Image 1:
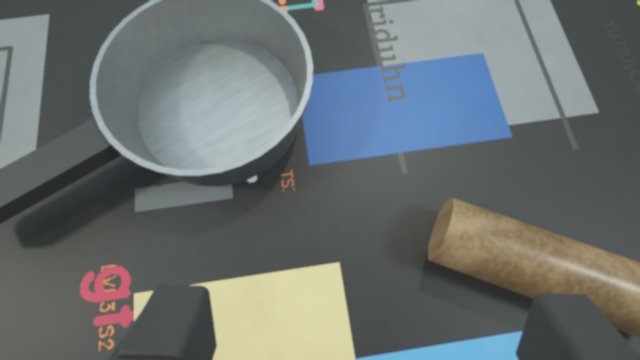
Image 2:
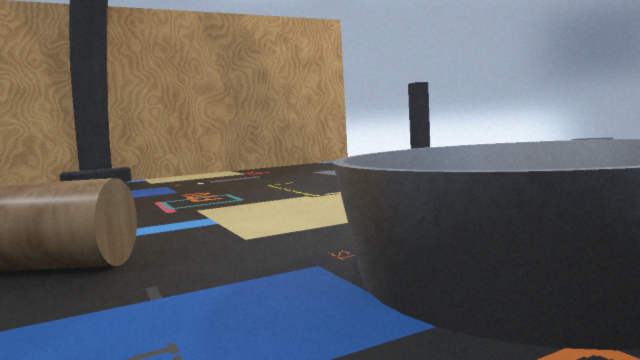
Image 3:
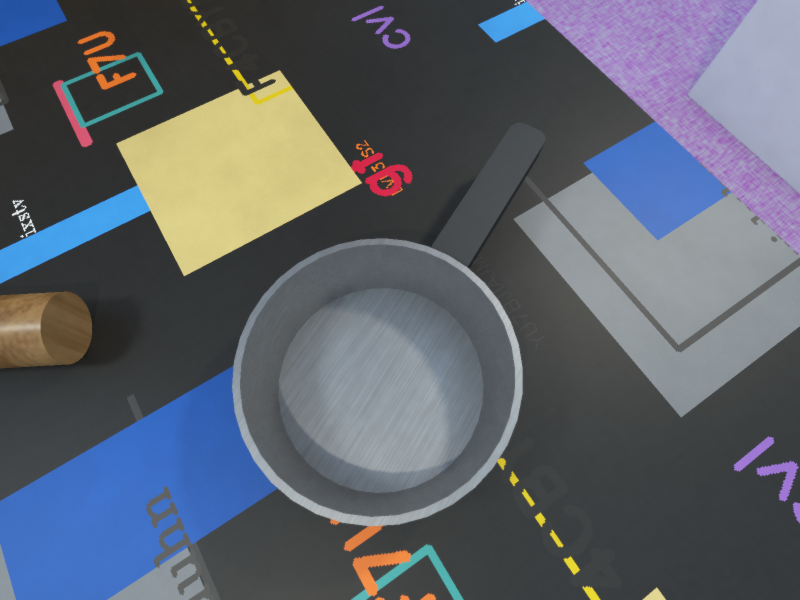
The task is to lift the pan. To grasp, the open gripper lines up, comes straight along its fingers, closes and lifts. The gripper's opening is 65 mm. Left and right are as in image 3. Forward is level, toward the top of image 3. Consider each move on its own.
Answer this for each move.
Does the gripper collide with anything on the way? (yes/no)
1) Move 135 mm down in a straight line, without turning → no
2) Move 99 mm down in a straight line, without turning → no
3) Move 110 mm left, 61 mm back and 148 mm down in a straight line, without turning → yes
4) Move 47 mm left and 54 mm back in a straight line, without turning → no
